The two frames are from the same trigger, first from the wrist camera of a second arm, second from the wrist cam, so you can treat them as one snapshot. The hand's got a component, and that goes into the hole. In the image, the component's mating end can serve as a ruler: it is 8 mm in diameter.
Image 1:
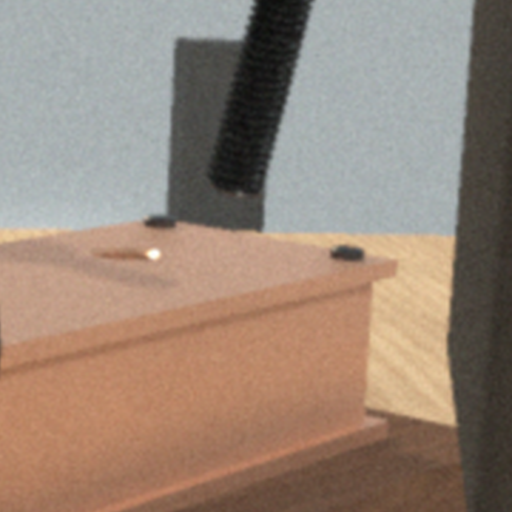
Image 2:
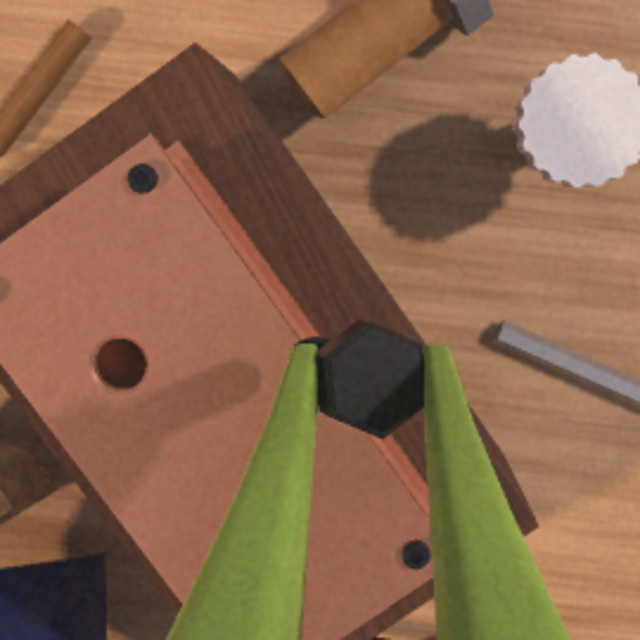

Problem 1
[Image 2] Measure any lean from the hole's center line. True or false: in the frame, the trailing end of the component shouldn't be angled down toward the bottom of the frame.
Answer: False
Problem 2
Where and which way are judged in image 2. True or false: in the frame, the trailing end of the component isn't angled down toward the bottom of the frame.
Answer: True
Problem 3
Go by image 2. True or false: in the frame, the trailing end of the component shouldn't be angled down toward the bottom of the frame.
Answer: False
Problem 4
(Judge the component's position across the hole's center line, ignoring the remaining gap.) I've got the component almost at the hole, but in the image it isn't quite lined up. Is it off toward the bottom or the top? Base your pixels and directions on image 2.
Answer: top
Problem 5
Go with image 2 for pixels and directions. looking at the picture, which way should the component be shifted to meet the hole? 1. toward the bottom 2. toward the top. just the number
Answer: 1
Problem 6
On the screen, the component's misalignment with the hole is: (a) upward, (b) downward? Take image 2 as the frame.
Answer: (a) upward
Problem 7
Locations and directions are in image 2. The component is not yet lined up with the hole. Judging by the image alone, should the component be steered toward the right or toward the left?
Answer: Toward the left
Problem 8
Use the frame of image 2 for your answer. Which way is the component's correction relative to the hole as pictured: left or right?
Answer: Left
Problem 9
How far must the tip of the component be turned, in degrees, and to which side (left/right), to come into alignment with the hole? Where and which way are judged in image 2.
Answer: 14 degrees, right
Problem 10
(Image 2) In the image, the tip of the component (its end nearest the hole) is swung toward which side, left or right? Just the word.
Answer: left
